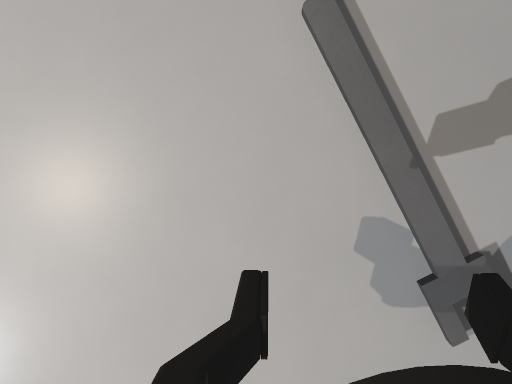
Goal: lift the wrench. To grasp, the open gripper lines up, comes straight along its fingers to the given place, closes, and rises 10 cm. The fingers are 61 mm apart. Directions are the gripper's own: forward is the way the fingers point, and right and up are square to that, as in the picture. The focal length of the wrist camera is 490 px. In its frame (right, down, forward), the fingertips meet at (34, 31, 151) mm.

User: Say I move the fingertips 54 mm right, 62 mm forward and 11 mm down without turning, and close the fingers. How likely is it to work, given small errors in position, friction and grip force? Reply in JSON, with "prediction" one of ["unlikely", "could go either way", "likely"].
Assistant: {"prediction": "unlikely"}
